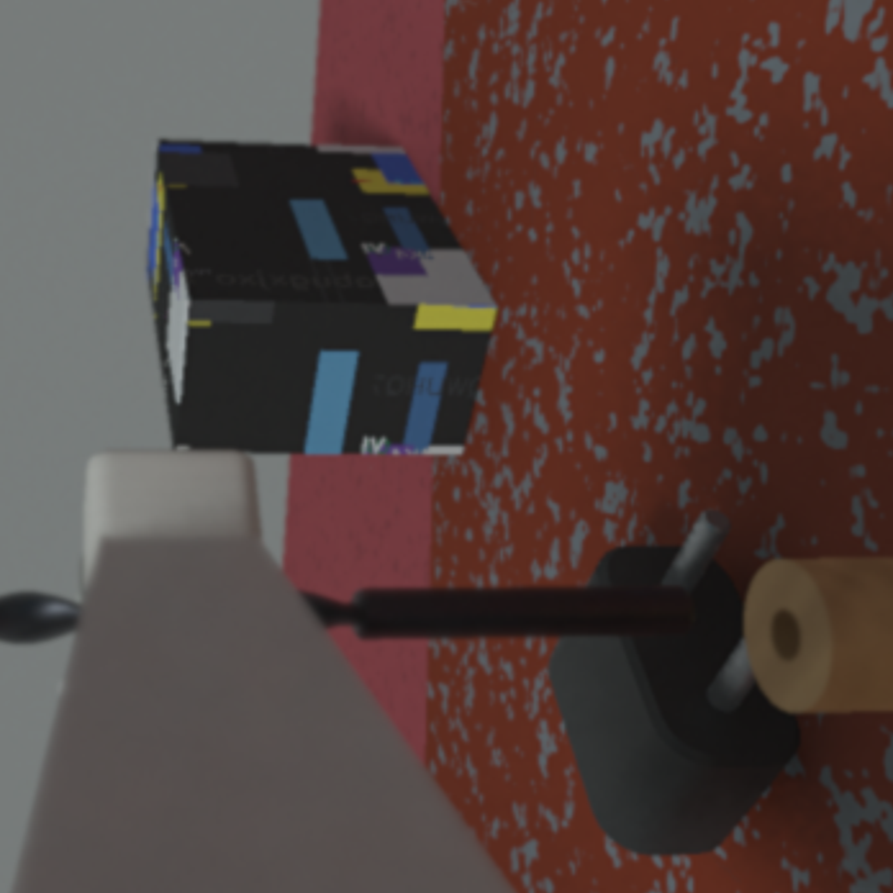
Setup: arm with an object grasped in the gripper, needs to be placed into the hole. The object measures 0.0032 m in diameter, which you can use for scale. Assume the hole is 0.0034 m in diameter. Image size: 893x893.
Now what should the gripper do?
Move the object 1.7 mm down in the image and 2.0 mm away from the camera. Then slide it straight in.
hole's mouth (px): (785, 634)
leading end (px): (684, 610)
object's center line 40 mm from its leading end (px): (55, 617)
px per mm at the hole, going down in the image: 15.5
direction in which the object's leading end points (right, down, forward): [0.99, 0.01, 0.13]
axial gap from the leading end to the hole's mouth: 8.0 mm
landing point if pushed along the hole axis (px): (800, 609)
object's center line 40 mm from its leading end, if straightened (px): (55, 616)
